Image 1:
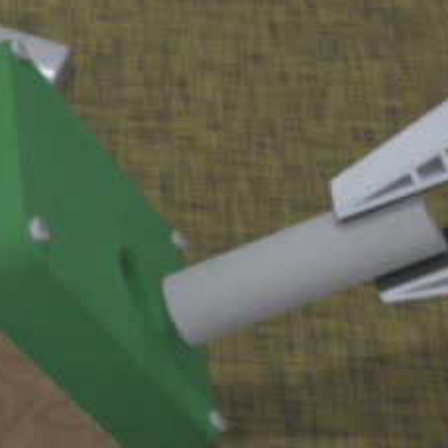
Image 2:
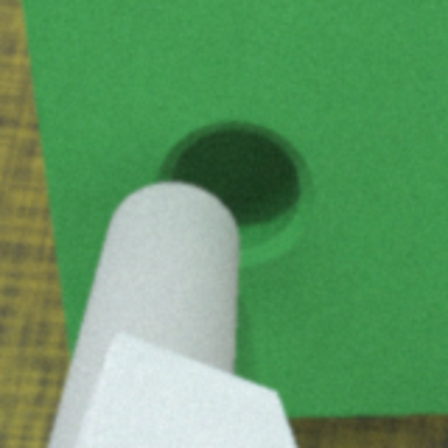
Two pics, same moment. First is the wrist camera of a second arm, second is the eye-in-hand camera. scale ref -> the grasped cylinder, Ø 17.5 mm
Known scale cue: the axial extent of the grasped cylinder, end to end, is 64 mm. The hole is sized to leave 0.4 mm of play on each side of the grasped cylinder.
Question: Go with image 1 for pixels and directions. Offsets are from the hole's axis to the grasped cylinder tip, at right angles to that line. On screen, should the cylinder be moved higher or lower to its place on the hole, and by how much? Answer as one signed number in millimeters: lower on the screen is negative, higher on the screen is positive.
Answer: +8.4 mm
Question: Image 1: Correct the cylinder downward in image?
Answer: No
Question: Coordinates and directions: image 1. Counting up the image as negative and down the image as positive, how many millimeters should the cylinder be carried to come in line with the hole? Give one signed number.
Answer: -8.4 mm
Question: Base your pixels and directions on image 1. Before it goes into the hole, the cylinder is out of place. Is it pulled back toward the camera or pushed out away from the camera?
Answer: Pulled back
